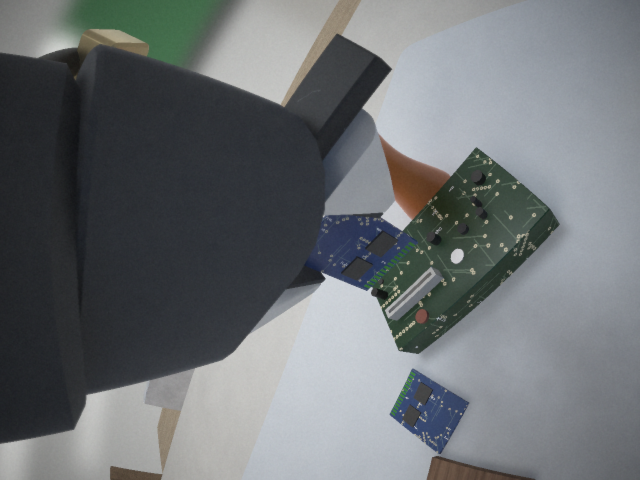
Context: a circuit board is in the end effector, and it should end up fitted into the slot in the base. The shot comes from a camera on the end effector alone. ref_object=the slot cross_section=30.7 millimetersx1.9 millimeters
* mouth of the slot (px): [409, 293]
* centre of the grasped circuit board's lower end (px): [391, 266]
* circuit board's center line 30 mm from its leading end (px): [337, 239]
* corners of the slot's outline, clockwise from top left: [388, 310], [430, 271], [431, 274], [389, 313]
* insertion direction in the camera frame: [0.80, 0.34, 0.50]
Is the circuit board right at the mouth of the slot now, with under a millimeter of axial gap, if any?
no
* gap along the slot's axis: 28.8 mm
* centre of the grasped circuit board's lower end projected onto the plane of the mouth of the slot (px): [431, 284]
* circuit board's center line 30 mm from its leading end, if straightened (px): [334, 242]
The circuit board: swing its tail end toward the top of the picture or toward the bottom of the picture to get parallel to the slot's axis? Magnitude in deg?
down, 3°
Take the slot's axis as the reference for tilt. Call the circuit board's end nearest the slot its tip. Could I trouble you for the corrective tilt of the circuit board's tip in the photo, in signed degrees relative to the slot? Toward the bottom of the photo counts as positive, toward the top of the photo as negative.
-3°
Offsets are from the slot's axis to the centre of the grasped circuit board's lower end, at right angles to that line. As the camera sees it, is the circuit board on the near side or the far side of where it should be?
the near side
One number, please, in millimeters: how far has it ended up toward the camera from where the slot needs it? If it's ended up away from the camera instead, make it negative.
+10.9 mm
